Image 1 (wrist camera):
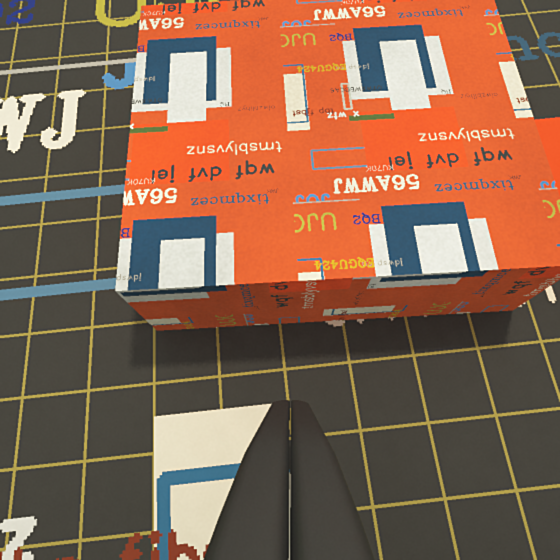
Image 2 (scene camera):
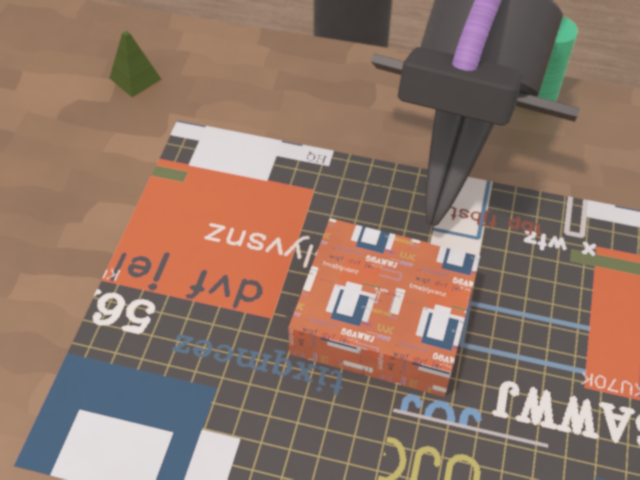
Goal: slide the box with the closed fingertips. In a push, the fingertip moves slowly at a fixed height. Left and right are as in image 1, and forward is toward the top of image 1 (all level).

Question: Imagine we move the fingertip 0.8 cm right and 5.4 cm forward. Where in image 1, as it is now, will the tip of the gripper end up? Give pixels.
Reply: (319, 190)

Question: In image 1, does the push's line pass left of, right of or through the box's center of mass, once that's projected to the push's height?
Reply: Through it

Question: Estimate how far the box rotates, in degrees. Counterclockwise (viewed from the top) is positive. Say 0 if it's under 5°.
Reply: 0
